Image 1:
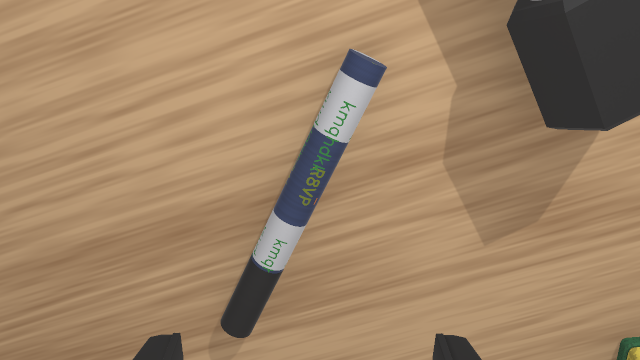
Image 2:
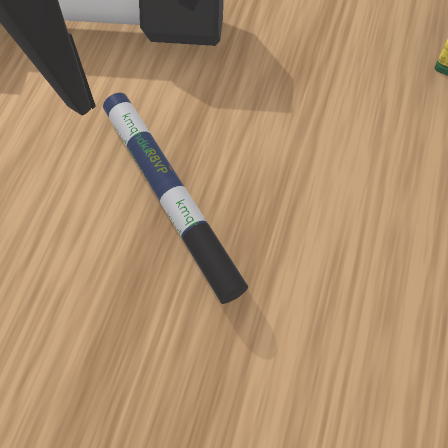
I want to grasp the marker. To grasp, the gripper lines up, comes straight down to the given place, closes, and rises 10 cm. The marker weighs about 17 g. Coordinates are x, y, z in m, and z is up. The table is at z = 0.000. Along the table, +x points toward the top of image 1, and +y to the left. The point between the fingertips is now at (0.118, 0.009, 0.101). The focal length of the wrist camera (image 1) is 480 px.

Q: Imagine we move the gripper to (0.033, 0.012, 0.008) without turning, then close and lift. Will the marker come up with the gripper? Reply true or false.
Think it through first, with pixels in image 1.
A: Open fingertips: (241, 343) and (366, 343)
Their height above the table: 0.008 m
Way in: clear.
Between the pads: nothing. They close 0.004 m to the side of it.
Answer: false

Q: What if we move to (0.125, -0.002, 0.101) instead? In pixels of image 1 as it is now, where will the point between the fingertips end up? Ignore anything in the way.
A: (352, 322)

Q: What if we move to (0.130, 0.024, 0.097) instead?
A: (246, 296)

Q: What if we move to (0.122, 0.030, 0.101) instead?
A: (219, 332)

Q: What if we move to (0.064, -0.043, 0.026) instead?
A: (428, 316)

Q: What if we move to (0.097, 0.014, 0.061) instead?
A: (294, 309)

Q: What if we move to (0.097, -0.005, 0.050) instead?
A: (347, 288)
